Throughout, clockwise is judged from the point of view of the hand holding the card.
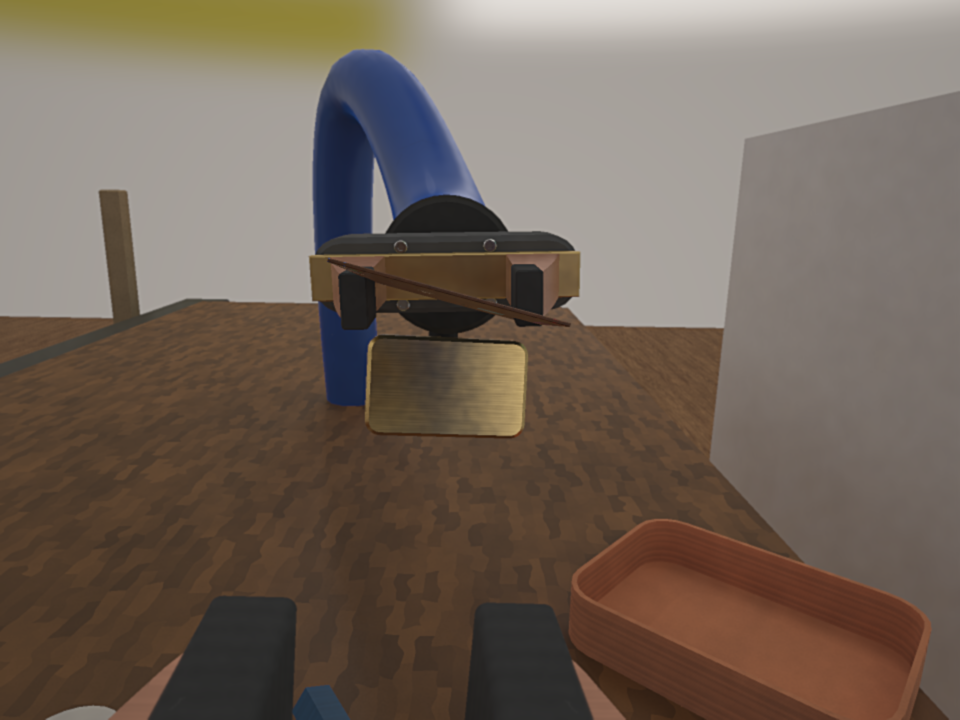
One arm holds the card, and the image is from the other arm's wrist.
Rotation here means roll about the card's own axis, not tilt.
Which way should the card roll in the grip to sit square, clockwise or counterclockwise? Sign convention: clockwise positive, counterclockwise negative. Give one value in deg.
16

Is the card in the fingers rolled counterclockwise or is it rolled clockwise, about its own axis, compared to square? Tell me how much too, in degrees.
Counterclockwise, 16 degrees
